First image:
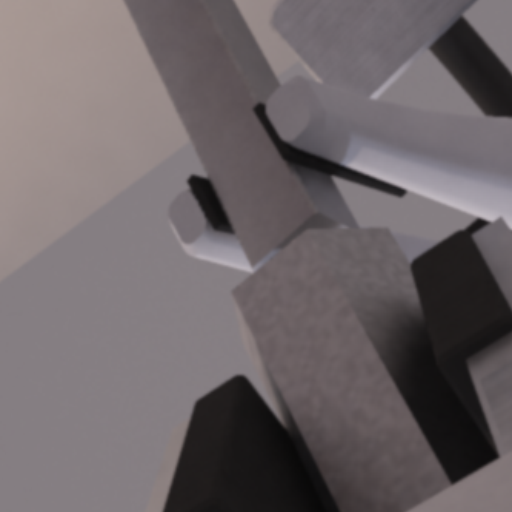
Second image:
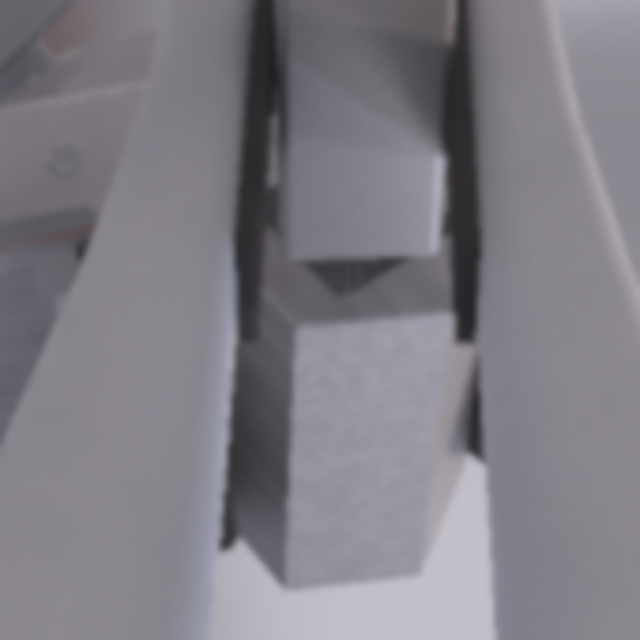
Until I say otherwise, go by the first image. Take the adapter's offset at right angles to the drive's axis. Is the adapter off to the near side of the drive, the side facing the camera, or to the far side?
near

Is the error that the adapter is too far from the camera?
No

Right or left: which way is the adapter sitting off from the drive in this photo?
left

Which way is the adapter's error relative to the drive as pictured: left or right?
Left

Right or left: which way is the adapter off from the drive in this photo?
It's off to the left.

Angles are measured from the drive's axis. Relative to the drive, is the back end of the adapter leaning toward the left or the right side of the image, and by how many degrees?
Toward the right side, 2 degrees

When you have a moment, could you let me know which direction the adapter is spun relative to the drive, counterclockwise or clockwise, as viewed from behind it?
Clockwise

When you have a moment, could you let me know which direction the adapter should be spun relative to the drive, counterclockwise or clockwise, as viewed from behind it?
Counterclockwise

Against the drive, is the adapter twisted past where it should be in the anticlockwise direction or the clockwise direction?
clockwise
